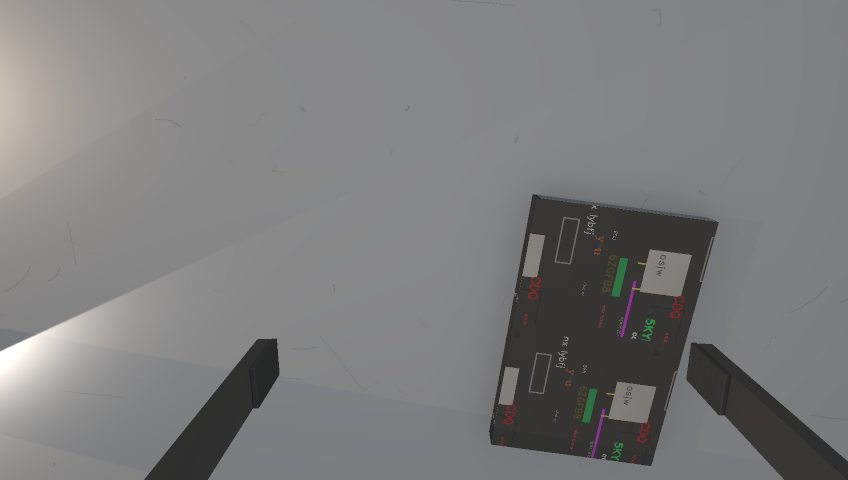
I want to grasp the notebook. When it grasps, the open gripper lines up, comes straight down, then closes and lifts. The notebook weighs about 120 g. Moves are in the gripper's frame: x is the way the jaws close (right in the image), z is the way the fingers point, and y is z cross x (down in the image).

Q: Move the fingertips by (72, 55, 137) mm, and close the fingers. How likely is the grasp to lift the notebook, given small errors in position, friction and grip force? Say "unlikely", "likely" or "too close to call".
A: likely

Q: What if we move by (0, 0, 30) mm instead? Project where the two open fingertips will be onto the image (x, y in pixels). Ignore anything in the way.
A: (308, 311) and (642, 314)

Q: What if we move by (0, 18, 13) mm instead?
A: (297, 391) and (658, 396)

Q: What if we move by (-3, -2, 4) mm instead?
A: (272, 342) and (669, 346)

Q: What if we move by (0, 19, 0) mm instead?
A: (284, 422) and (679, 428)

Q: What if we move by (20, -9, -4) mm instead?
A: (351, 330) and (787, 334)

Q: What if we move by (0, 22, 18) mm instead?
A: (302, 394) and (651, 399)

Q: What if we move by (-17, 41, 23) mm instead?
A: (257, 441) and (583, 446)

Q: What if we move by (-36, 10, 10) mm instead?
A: (164, 370) and (532, 375)
